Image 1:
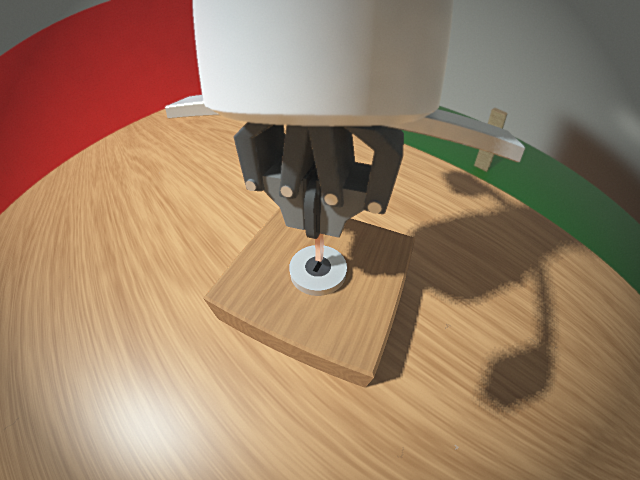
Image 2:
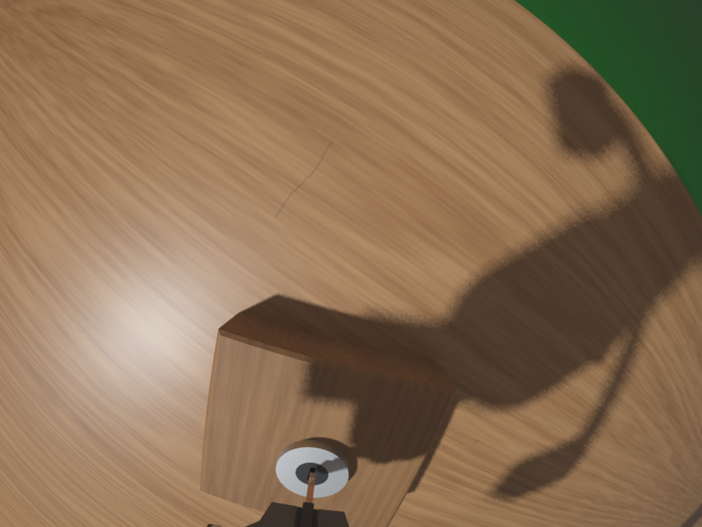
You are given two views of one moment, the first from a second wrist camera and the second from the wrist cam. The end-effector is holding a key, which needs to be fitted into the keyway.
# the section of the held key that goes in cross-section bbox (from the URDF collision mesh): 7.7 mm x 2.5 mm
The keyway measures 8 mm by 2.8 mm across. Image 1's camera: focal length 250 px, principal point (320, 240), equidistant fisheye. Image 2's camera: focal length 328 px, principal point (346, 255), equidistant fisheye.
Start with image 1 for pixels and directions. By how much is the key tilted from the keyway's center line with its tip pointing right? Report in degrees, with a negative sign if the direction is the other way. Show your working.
Tip at (320, 259)
10 mm back along its center line: (320, 246)
If it were straight, that would be at (320, 246)
The difference has a component of 0.0 px right
At about 2.02 px/mm, that's 0.0 / 2.02 = 0.0 mm
Its tail end leans asin(0.0 / 10) = 0° that way
So: 0
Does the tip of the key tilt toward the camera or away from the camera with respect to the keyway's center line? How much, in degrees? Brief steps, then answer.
If it were straight, the key would be seen about 40° from end-on
It's seen about 40° from end-on
Its tail end leans 40 - 40 = 0°
So: 0 deg
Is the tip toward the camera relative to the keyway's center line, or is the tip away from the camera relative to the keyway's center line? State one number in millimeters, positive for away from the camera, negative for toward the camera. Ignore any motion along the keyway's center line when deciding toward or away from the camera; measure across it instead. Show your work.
Image 1: tip at (320, 259), keyway at (318, 266)
Image 2: tip at (312, 474), keyway at (311, 474)
Let g be the gap along the axis, d the offset away from image 1's camera, and s the offset to the right in image 1
s ≈ 1.2 mm
In image 1 it looks 3.7 mm out along the axis: 0.62 g + 0.79 d - 0.01 s = 3.7
In image 2 it looks 0.2 mm out along the axis: 0.68 g - 0.69 d - 0.23 s = 0.2
Solving: g = 3.0 mm, d = 2.3 mm
So: 2.3
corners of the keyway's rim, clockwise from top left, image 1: (318, 260), (323, 261), (317, 272), (312, 270)
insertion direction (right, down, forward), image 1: [0.01, 0.70, 0.72]
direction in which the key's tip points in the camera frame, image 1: [0.01, 0.70, 0.72]
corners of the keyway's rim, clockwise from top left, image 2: (310, 467), (317, 468), (313, 481), (306, 479)
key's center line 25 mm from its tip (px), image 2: (306, 519)
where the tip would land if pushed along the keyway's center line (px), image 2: (313, 470)
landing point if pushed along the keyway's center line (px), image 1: (320, 262)
